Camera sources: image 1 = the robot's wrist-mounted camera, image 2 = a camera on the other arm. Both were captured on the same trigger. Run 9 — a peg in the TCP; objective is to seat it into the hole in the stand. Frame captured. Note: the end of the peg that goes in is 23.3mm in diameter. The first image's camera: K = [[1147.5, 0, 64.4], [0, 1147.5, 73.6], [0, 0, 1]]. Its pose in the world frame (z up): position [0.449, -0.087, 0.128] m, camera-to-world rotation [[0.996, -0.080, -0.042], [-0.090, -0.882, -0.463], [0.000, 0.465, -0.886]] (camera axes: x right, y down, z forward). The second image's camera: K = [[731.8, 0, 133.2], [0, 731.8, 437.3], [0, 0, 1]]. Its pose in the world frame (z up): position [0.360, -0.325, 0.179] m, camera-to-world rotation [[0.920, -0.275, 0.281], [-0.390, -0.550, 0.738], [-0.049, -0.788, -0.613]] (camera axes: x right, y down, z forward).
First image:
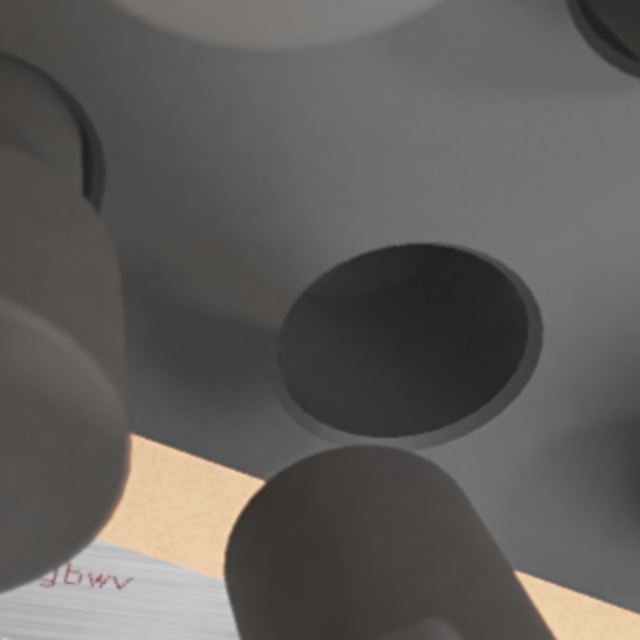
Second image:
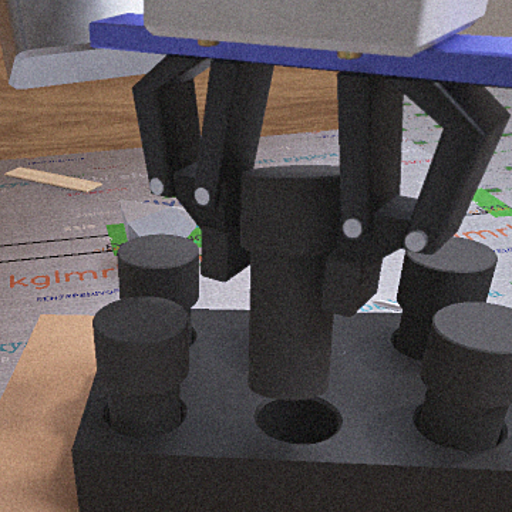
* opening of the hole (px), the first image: (404, 353)
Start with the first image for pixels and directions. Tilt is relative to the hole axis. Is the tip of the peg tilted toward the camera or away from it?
away
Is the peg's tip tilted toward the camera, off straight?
No.
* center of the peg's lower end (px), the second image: (287, 384)
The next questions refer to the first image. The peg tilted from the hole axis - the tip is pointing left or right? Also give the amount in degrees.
left, 7°
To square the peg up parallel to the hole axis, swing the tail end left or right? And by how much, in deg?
left, 7°
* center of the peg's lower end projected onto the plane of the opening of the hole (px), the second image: (282, 435)
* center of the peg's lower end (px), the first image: (351, 557)
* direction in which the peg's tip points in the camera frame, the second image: [0.05, 0.90, 0.44]
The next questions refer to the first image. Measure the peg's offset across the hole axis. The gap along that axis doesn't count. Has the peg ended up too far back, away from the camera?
Yes
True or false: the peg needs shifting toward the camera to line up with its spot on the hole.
True
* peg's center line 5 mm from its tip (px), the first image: (369, 597)
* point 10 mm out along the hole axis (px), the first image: (432, 425)
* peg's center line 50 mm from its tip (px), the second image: (296, 209)
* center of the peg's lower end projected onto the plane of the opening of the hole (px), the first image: (311, 404)
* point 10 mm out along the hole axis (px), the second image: (300, 391)
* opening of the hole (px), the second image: (297, 417)
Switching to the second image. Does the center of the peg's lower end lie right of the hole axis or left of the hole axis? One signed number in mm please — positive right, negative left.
-4.0
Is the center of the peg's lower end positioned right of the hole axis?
no
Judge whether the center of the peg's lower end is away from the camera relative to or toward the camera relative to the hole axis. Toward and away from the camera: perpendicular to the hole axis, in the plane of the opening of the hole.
toward
